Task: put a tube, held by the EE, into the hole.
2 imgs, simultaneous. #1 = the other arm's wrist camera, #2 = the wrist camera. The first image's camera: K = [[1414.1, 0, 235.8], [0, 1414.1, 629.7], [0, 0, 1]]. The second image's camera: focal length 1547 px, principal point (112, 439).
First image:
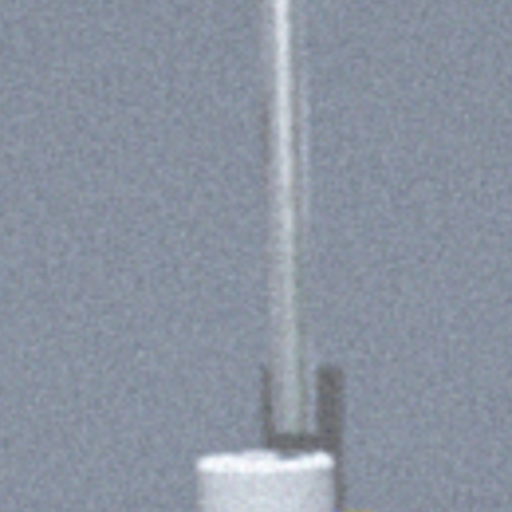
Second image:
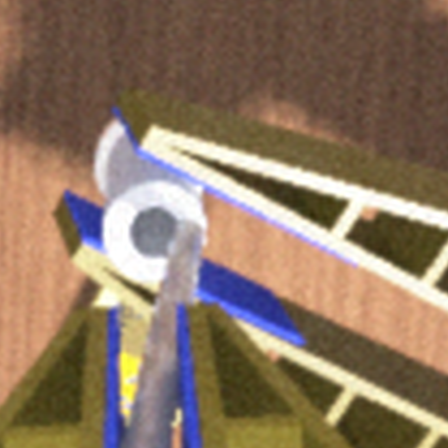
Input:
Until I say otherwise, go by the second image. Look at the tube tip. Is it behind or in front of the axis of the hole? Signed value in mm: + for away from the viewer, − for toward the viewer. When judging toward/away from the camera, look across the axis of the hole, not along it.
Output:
-0.3
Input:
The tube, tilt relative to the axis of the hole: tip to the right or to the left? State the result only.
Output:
Right
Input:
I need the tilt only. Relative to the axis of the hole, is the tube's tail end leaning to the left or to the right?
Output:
Left
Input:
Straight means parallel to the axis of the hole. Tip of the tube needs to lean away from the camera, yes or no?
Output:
No
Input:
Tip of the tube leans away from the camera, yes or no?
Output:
Yes
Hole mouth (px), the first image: (265, 459)
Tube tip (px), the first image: (294, 434)
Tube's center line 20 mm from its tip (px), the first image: (287, 206)
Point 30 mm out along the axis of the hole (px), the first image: (254, 118)
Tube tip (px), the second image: (187, 233)
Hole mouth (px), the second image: (154, 233)
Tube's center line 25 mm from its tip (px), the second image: (176, 292)
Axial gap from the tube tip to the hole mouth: 2.5 mm
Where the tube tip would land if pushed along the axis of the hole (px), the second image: (187, 227)
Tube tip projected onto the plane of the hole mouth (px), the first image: (294, 461)
